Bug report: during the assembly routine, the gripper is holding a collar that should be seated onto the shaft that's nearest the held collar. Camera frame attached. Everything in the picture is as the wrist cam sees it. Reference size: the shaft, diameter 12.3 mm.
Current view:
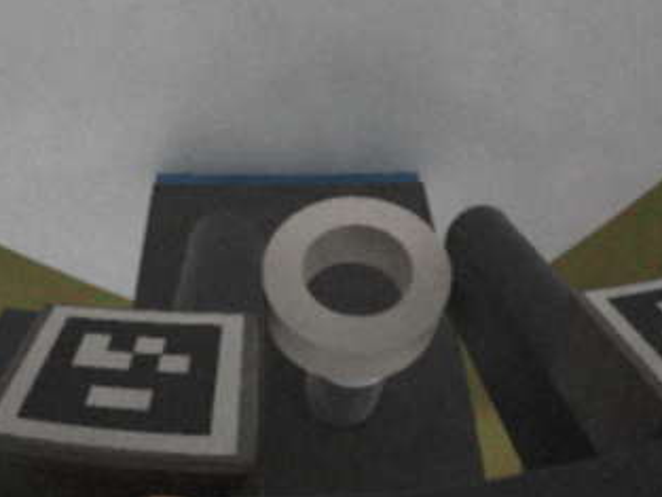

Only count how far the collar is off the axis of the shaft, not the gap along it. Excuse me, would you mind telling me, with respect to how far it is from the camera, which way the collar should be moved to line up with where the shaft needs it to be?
Nearer the camera

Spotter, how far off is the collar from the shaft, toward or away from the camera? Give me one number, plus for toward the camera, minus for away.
-5 mm

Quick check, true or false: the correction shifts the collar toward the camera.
True

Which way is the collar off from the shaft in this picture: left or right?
left

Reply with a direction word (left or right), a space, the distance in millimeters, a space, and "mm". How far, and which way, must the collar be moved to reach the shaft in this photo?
right 2 mm
